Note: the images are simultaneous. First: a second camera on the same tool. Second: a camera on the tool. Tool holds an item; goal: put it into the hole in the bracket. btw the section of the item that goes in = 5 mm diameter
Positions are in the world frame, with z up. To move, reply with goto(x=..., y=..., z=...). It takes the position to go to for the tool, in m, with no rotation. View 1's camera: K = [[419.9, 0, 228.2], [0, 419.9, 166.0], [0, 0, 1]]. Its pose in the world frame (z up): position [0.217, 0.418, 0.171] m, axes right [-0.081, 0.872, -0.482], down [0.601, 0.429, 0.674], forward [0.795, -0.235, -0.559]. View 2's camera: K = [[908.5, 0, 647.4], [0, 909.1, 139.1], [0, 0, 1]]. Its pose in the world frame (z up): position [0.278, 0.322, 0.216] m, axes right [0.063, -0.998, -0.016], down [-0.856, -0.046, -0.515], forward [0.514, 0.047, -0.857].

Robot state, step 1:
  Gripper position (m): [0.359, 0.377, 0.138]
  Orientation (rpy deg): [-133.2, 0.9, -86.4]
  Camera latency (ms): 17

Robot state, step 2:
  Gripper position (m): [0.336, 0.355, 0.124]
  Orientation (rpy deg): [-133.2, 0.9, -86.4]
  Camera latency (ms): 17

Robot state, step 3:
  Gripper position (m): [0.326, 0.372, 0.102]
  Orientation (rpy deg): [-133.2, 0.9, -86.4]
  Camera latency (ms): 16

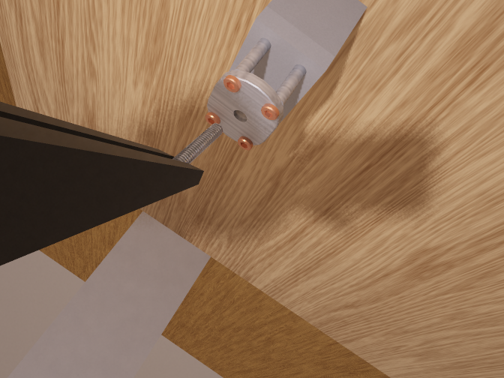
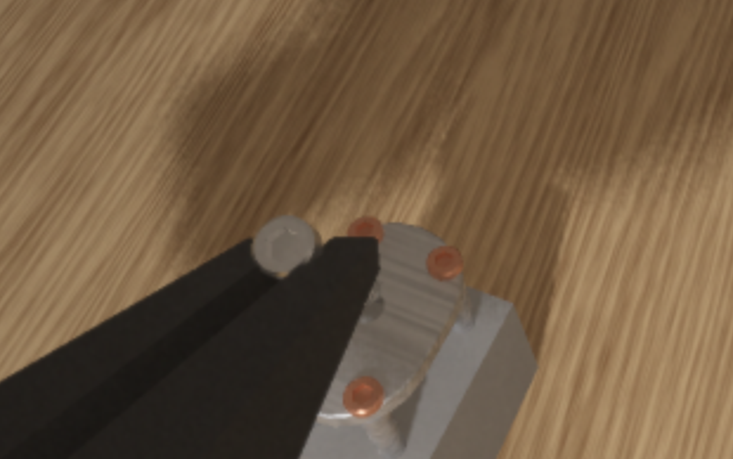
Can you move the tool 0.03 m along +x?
goto(x=0.356, y=0.372, z=0.102)
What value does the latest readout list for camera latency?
16 ms
